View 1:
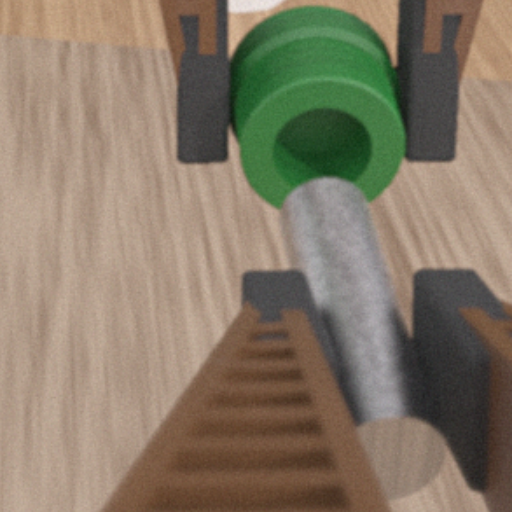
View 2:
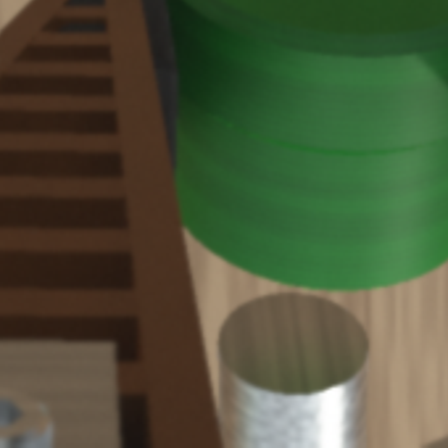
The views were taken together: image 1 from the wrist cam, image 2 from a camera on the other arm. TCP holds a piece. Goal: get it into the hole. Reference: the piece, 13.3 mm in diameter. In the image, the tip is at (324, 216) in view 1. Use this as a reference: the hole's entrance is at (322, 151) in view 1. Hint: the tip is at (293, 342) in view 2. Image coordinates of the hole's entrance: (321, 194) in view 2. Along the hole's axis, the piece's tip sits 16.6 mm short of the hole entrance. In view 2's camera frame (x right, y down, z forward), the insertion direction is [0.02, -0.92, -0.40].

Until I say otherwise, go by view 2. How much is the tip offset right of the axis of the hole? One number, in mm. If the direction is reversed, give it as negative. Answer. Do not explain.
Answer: -1

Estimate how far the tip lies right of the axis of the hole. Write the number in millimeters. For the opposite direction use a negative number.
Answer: -1

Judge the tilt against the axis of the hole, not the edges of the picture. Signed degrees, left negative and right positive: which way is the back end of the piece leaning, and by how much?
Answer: +3.0°

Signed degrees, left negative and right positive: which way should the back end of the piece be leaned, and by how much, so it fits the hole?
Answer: -3.0°

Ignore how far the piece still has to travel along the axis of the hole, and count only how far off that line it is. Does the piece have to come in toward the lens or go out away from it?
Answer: in

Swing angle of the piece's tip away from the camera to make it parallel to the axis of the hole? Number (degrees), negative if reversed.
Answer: +1.3

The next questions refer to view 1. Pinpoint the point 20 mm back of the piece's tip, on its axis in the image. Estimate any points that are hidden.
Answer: (346, 302)

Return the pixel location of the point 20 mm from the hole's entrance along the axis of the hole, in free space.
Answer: (335, 223)

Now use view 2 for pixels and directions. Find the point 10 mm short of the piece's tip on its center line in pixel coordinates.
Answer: (292, 429)

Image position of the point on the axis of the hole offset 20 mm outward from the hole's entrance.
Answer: (306, 381)

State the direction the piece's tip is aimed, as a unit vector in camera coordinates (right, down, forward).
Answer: [-0.04, -0.91, -0.41]

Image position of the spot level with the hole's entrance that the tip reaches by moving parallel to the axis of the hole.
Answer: (304, 186)

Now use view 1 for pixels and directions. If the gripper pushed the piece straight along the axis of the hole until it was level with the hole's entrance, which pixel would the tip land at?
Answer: (314, 157)

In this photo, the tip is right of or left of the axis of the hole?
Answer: left

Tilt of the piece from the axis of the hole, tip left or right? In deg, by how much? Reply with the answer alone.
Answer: left, 3.0°

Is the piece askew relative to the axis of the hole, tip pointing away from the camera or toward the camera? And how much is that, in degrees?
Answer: toward, 1.4°

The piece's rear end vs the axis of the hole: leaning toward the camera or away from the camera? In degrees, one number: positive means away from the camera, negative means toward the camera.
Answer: +1.4
